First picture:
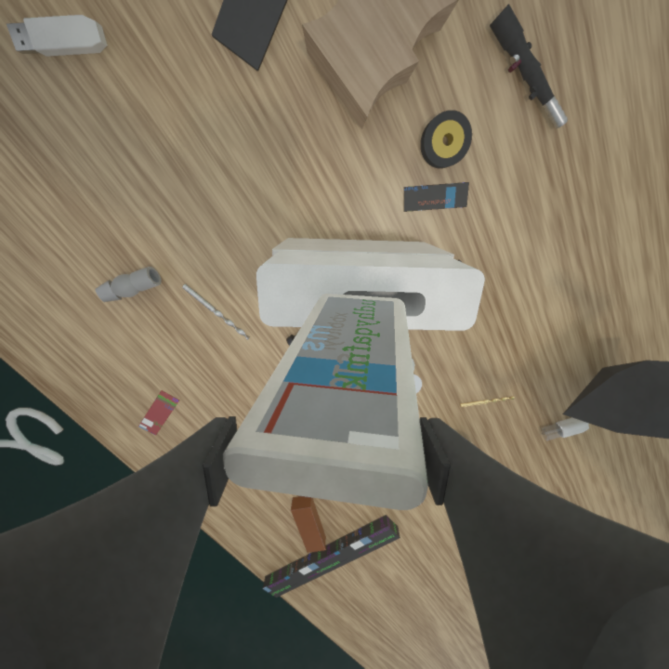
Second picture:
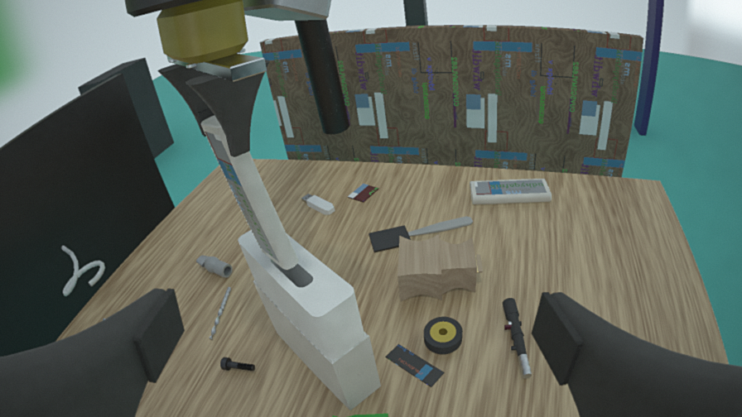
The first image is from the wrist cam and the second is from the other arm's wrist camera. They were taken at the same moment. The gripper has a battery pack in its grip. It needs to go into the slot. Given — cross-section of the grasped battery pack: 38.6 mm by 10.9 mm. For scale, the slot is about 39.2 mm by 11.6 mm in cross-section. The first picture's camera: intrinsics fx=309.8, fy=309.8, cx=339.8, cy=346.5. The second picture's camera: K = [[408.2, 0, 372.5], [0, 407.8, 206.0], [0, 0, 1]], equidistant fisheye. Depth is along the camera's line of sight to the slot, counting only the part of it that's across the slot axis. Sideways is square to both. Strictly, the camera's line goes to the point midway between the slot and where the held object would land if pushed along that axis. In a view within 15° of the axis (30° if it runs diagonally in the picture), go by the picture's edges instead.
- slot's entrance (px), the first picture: (383, 303)
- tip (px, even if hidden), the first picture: (360, 307)
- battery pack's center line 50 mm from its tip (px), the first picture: (347, 364)
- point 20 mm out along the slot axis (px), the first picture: (390, 318)
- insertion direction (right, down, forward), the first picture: [-0.02, -0.42, 0.91]
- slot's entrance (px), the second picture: (290, 268)
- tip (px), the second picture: (279, 256)
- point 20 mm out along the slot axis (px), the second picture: (282, 244)
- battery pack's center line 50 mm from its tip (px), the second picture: (246, 188)
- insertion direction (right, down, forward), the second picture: [0.13, 0.81, 0.58]
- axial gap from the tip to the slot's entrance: 4.3 mm
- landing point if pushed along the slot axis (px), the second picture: (281, 261)
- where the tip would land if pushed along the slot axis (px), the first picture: (360, 304)
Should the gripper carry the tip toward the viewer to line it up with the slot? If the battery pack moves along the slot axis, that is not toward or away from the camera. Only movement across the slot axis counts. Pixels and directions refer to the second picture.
yes
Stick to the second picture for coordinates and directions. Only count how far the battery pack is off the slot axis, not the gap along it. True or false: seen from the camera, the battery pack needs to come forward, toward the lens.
True
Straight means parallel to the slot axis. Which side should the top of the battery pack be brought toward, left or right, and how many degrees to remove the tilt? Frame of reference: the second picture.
Right, 6°
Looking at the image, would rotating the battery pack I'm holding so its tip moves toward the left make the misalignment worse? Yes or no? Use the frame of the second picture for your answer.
No
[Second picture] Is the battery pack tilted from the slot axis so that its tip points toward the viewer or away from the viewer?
toward
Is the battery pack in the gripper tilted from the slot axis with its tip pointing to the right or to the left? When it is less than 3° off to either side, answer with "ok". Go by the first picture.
right
